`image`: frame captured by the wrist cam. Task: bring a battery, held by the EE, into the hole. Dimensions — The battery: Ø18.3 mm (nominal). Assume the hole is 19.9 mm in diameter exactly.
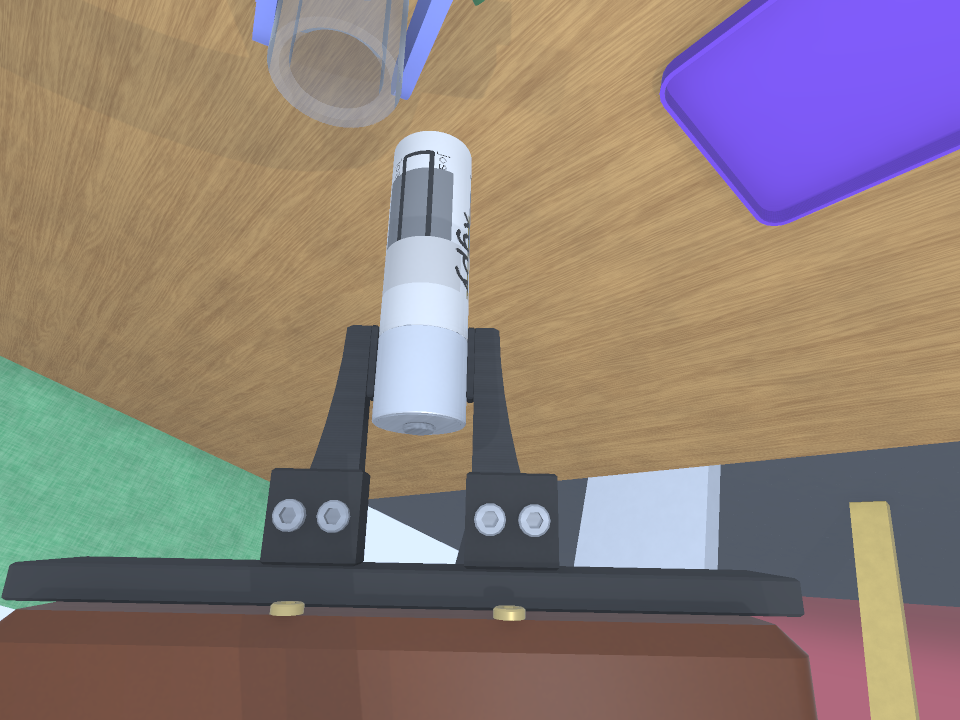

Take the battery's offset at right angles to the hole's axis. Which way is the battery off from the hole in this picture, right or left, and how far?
Right, 23.0 mm
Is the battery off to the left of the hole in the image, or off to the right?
It's off to the right.
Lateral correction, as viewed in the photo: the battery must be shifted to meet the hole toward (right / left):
Left
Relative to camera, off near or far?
Far
